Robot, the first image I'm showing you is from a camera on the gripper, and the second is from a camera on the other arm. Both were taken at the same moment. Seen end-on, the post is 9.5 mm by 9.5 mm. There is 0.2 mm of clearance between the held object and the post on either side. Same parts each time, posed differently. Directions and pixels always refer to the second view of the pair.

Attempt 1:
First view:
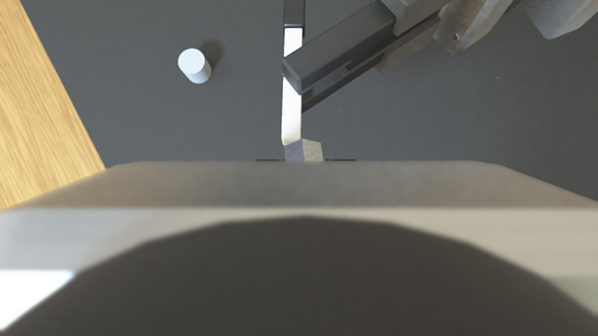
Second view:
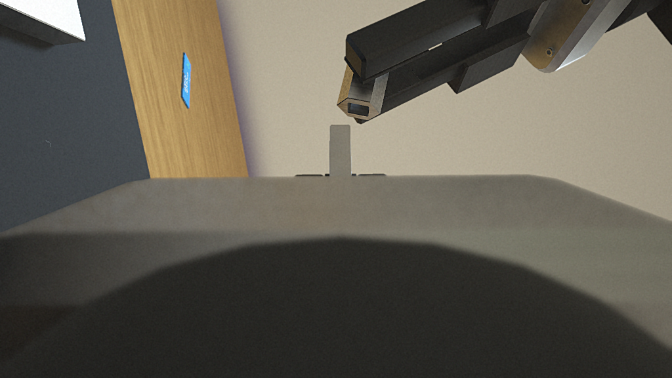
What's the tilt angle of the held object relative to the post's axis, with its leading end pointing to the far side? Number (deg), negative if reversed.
6.8
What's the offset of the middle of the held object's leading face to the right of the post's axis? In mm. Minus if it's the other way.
8.5
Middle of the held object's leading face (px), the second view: [358, 109]
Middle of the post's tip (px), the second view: [340, 128]
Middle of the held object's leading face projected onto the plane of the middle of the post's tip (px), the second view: [358, 121]

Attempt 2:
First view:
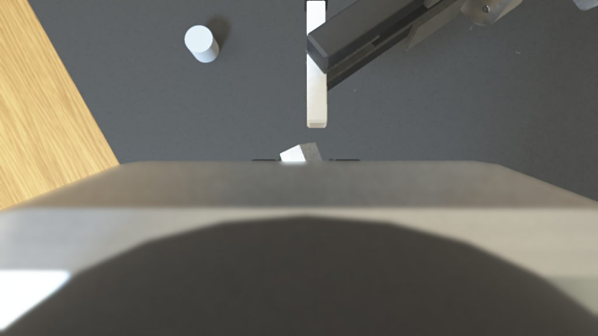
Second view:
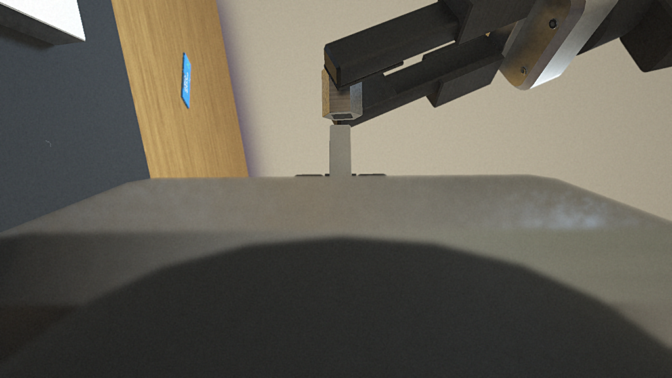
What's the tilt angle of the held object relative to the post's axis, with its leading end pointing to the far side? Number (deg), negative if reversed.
20.2
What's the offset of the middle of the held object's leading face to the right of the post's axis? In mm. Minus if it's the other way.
1.1
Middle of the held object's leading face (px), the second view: [342, 116]
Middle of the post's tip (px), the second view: [340, 128]
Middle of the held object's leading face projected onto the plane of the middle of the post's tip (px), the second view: [342, 139]

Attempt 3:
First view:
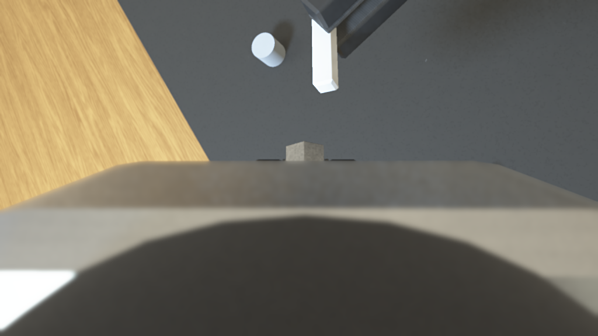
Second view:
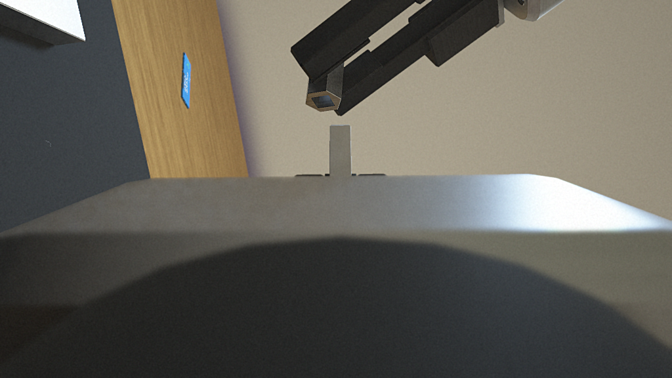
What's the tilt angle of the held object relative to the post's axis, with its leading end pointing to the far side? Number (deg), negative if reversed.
1.5
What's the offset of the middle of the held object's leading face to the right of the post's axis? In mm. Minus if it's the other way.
-8.4
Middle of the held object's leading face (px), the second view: [323, 101]
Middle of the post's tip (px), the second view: [340, 128]
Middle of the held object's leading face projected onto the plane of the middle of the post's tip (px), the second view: [322, 144]
